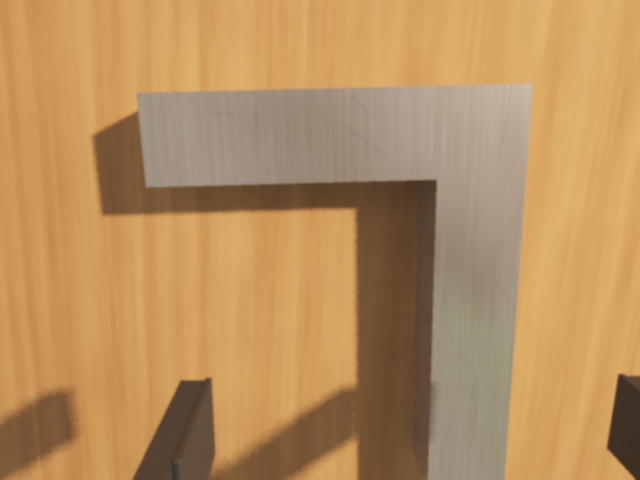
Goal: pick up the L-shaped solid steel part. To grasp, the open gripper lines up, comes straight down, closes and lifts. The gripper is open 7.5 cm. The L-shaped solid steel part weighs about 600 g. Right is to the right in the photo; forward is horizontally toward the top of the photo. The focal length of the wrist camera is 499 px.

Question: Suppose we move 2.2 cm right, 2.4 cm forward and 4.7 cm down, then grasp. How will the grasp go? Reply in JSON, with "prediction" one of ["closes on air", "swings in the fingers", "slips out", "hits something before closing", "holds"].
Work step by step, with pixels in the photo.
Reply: Open fingertips: (323, 233) and (600, 233)
Their height above the table: 0.7 cm
Way in: clear.
The fingers overlap it by 1.3 cm from their tips.
Width at the pads: 2.1 cm
Once gripped, the pads press on it head-on.
Weight: about 600 g
Center of mass: (400, 238), 1.7 cm horizontally from the middle of where it's gripped
The pads can hold that.
Answer: {"prediction": "holds"}

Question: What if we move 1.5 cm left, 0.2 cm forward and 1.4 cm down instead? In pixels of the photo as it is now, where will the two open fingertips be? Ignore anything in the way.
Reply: (156, 371) and (507, 368)

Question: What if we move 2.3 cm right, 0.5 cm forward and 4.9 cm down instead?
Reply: (328, 297) and (591, 295)

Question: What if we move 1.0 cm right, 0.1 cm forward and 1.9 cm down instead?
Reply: (275, 363) and (606, 360)

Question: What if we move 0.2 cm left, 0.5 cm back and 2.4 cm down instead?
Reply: (224, 375) and (539, 372)

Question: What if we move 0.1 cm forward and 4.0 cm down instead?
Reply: (241, 326) and (522, 324)

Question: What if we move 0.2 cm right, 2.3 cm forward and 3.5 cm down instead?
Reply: (242, 247) and (547, 246)
